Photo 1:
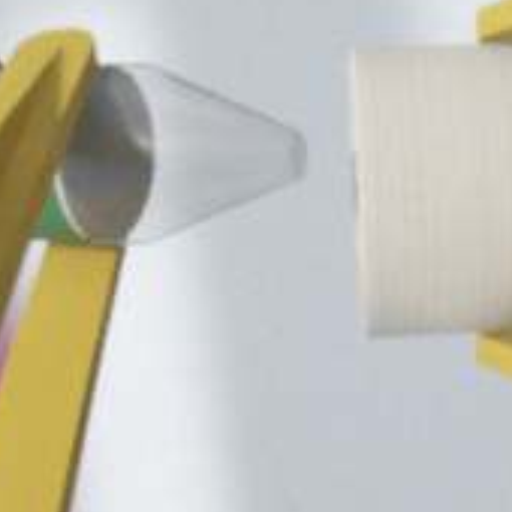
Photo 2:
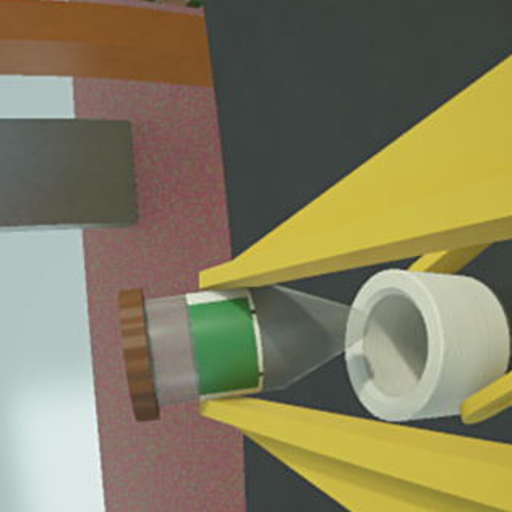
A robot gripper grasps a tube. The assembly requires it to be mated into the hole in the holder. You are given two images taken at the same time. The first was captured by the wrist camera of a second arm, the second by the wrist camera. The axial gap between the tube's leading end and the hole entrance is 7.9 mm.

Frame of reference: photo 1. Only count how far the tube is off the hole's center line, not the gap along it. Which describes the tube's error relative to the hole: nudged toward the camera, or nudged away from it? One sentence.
It's nudged toward the camera.

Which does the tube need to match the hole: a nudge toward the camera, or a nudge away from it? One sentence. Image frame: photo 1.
It needs a nudge away from the camera.
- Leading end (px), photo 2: [363, 323]
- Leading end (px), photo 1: [298, 155]
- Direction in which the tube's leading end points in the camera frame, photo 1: [0.94, 0.02, -0.33]
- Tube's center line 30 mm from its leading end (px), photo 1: [117, 154]
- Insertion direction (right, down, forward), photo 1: [1.00, -0.04, 0.02]

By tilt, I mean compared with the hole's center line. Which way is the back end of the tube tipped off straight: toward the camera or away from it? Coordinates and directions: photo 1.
The back end is tipped away from the camera.
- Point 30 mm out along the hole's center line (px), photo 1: [148, 202]

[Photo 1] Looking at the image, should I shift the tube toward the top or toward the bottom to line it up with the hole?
Shift it toward the bottom of the image.

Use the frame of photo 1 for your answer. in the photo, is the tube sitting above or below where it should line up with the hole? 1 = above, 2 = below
1
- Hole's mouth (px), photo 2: [388, 345]

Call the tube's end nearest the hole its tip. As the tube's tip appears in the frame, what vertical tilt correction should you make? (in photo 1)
Tip tilted up

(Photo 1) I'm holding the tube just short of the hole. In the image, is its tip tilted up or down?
Down
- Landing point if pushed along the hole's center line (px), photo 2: [385, 323]
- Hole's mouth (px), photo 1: [355, 193]
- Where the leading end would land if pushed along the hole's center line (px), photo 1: [354, 152]

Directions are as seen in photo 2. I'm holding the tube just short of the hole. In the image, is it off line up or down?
up

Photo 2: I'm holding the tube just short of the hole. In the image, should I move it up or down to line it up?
down
